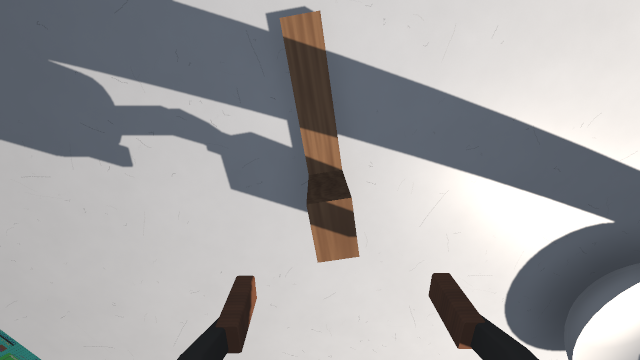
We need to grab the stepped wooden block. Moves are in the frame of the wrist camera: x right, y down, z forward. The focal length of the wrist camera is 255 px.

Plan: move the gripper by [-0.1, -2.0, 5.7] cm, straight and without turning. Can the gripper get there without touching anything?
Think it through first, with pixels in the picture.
Path of the gripper's tip: [343, 286] to [335, 229]
Height above the table: 11.1 cm to 5.0 cm
Nothing is in the way.
Answer: Yes.

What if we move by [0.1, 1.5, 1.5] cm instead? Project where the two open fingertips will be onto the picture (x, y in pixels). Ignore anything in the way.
[264, 301] and [421, 298]

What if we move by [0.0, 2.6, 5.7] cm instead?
[274, 289] and [398, 287]

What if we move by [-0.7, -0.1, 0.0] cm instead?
[242, 285] and [416, 282]

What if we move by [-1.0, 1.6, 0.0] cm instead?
[237, 316] and [411, 313]
